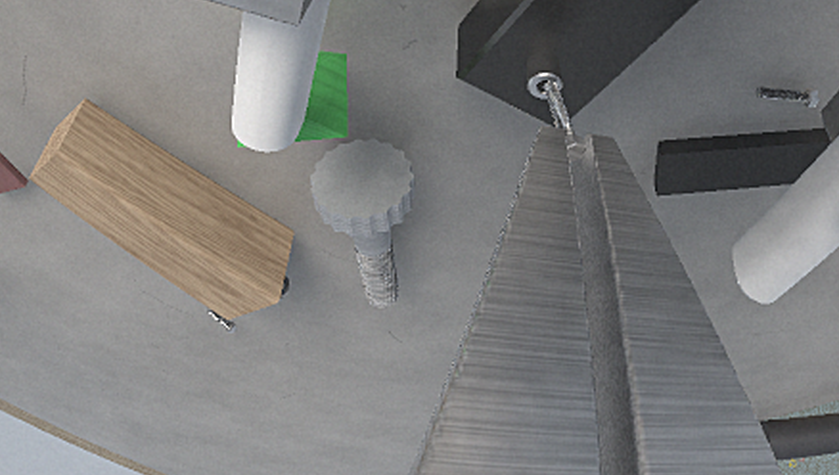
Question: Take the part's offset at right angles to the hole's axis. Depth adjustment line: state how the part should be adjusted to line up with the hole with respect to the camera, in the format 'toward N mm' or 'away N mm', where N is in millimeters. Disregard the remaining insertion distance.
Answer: away 1 mm
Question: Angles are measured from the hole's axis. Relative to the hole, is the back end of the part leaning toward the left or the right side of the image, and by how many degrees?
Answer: Toward the right side, 9 degrees
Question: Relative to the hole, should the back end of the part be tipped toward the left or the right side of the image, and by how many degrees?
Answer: Toward the left side, 9 degrees
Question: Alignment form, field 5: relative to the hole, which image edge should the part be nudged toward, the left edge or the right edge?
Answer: Left edge
